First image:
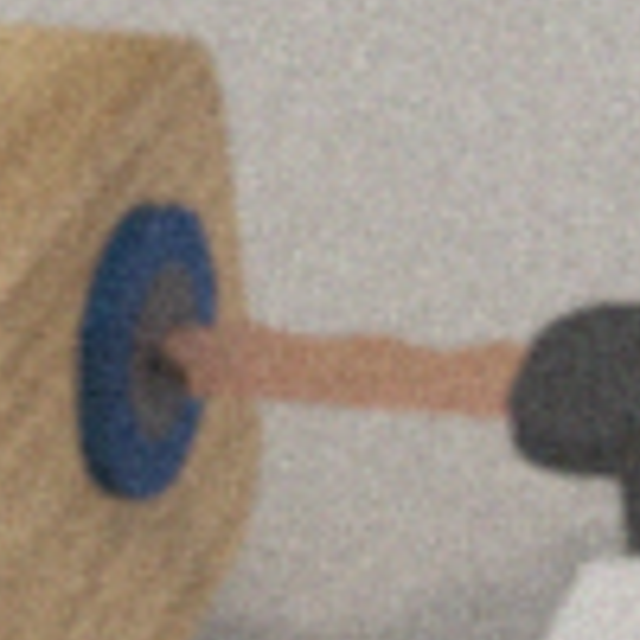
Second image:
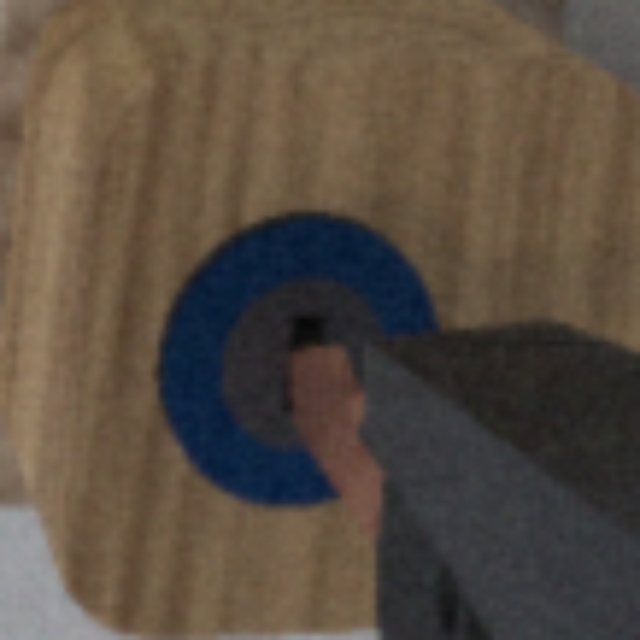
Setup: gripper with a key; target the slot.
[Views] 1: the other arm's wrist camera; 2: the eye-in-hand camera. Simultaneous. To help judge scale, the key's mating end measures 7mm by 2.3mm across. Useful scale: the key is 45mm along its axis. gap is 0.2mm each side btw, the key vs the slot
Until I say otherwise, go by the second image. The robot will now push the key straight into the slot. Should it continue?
Yes. It's lined up and straight, so slide it straight in.
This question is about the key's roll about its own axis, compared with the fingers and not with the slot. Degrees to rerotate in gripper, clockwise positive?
-6.2°
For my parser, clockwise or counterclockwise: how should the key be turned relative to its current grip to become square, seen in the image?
counterclockwise
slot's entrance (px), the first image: [164, 351]
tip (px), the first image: [166, 352]
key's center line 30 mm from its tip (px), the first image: [568, 383]
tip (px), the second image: [305, 365]
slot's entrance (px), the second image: [305, 364]
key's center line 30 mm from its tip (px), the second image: [420, 524]
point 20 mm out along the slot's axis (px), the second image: [376, 462]
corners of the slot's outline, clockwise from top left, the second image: [292, 315], [327, 315], [317, 413], [282, 414]
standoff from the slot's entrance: 0.000 m
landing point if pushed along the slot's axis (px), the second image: [305, 365]
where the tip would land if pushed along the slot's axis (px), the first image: [164, 352]
